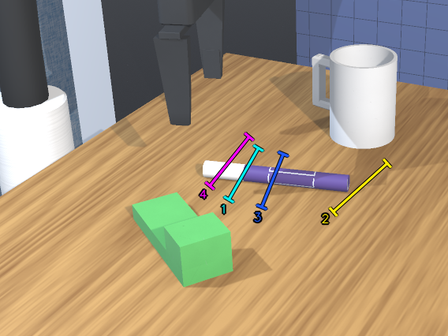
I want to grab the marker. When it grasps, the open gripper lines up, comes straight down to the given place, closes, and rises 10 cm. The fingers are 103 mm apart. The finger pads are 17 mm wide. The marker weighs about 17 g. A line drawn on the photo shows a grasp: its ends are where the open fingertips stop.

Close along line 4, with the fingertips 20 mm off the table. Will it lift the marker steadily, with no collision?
No.
